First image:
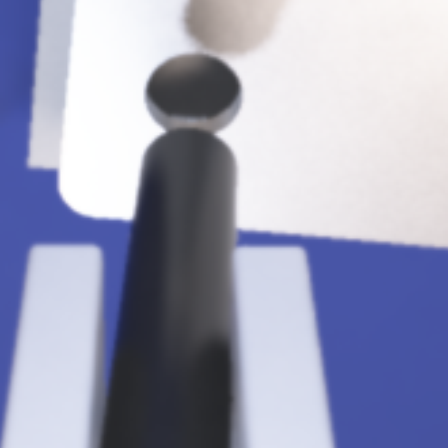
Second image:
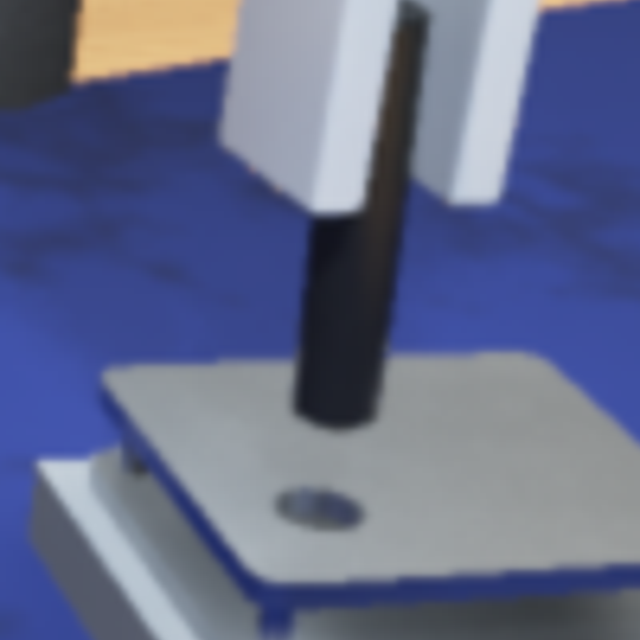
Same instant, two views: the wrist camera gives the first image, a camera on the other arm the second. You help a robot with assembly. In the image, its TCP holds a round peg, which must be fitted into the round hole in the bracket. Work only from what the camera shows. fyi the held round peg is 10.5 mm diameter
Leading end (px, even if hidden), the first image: (189, 166)
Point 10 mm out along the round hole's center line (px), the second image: (332, 431)
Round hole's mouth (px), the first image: (193, 96)

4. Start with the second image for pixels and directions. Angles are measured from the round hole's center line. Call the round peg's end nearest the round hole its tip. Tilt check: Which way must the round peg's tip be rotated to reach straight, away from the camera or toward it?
The tip must be rotated 2° toward the camera.

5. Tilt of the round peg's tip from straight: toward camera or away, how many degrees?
Away, 2°
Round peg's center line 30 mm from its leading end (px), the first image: (172, 367)
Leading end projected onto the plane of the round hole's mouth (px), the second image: (317, 512)
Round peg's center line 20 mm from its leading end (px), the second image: (354, 248)

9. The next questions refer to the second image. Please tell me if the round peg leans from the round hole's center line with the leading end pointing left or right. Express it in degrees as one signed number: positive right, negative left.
3
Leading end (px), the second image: (335, 413)
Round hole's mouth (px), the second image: (319, 509)
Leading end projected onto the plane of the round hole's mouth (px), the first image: (187, 102)
